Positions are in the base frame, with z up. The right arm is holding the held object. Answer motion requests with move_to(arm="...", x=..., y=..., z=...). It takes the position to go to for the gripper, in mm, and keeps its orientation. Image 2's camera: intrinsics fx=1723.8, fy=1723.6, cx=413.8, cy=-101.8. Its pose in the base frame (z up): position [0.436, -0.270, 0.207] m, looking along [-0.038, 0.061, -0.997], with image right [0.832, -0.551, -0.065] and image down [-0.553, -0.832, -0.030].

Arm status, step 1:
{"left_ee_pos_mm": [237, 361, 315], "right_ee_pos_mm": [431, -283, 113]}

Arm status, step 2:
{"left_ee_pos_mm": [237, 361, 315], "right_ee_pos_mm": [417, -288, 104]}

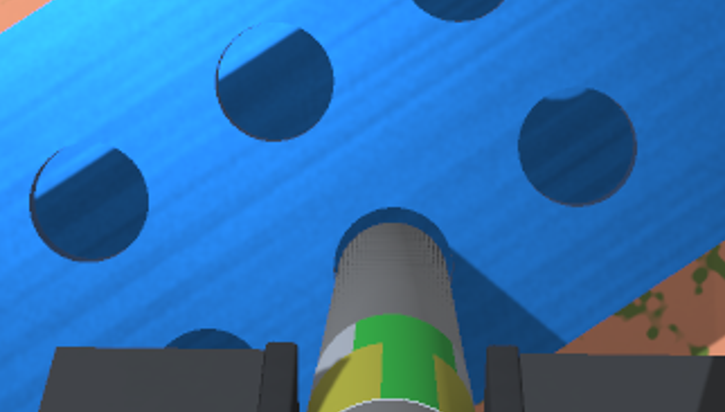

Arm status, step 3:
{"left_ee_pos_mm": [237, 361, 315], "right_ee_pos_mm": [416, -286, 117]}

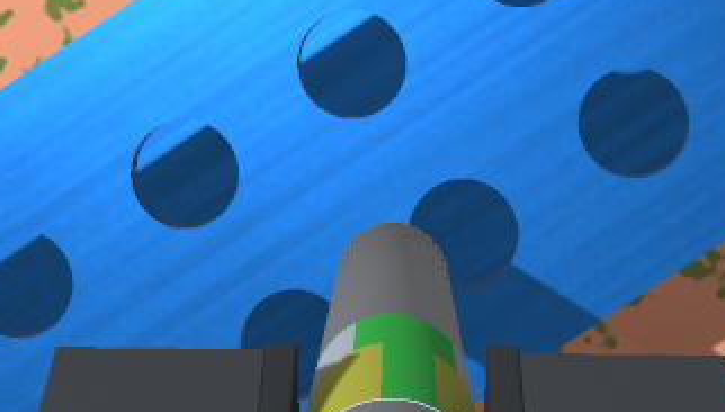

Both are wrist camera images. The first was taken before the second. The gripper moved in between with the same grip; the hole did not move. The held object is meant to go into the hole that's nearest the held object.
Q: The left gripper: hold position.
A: move_to(arm="left", x=237, y=361, z=315)
